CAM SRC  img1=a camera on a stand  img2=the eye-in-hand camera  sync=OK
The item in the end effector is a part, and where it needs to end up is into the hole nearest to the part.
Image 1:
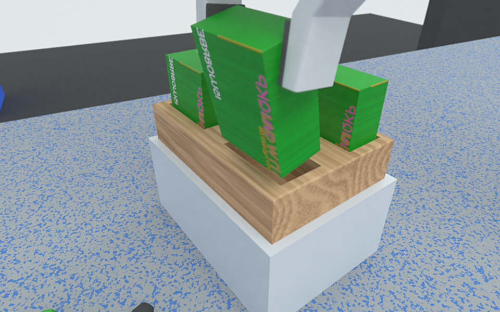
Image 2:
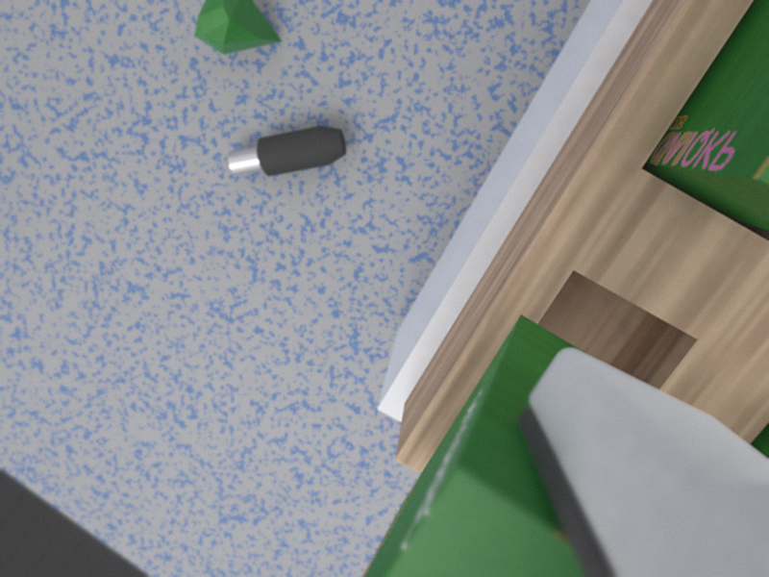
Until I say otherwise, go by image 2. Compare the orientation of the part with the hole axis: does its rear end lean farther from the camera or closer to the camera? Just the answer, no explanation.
closer
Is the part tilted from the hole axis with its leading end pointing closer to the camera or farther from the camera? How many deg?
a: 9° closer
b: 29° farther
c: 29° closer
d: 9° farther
d
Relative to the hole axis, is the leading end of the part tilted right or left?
right
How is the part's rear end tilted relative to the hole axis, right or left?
left
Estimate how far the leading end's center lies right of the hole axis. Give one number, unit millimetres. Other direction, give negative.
-12.8
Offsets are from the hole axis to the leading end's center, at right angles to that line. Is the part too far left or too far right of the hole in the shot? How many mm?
Left, 12.8 mm
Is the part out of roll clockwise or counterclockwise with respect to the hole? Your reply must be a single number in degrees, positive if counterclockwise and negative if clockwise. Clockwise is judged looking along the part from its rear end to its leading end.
1
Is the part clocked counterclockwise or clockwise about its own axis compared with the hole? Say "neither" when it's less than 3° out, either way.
neither
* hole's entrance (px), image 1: [270, 154]
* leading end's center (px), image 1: [268, 143]
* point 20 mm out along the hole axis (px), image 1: [271, 123]
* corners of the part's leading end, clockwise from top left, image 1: [222, 137], [257, 115], [320, 150], [281, 179]
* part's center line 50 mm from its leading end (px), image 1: [253, 56]
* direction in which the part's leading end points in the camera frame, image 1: [0.17, 0.74, 0.65]
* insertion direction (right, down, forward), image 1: [0.00, 0.84, 0.53]
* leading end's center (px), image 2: [515, 449]
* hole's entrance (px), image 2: [564, 403]
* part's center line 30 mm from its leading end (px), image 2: [496, 534]
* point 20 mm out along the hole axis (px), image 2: [585, 451]
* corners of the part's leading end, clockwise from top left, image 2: [521, 313], [648, 389], [510, 574], [403, 500]
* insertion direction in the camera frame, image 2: [0.11, -0.26, 0.96]
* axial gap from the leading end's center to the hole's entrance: 14.8 mm
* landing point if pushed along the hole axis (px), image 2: [508, 415]
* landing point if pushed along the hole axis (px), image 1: [267, 166]
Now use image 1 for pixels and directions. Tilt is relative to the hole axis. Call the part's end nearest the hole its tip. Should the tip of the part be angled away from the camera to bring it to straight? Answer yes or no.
no
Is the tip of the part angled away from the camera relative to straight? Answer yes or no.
yes
